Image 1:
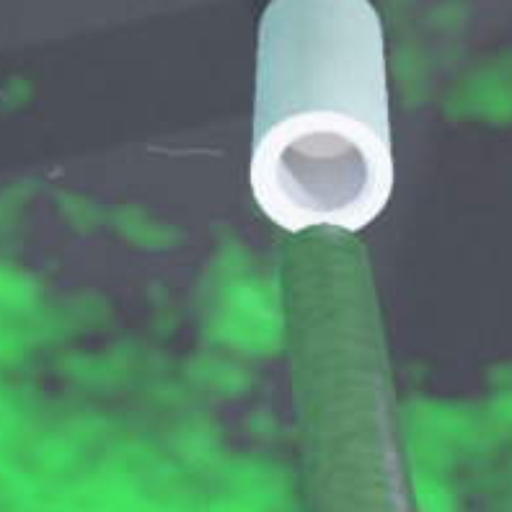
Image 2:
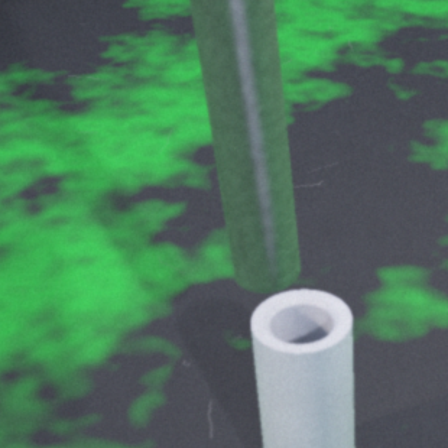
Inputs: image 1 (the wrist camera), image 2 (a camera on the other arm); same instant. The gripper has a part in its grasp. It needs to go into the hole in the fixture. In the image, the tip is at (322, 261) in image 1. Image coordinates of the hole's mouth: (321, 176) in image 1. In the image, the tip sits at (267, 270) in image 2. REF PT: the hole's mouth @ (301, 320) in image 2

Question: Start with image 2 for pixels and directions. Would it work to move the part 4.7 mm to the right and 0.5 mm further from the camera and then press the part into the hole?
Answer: Not yet. Swing the part's tail end 5 degrees further from the camera, pivoting on its tip. Then make that move, and guide it straight in.
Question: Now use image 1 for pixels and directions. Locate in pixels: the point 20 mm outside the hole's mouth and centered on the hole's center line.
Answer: (322, 273)
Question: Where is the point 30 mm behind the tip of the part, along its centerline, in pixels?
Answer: (351, 440)
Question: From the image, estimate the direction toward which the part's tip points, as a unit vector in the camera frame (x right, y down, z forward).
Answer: [-0.14, -0.66, 0.73]
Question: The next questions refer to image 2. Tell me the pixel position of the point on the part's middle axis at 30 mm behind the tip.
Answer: (244, 92)
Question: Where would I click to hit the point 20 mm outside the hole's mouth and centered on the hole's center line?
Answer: (294, 211)
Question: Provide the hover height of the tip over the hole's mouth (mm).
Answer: 10.3 mm
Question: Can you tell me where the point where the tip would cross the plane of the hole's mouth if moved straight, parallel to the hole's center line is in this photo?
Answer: (271, 324)
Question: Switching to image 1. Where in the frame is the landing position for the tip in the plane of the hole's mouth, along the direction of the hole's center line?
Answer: (321, 212)
